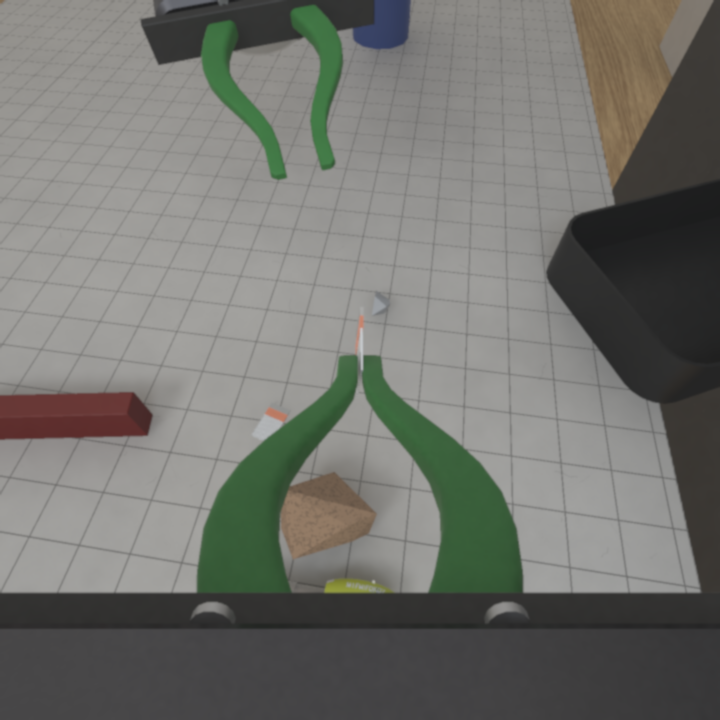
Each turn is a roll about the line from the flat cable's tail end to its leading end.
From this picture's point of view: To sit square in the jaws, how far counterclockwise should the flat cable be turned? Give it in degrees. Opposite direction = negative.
+6
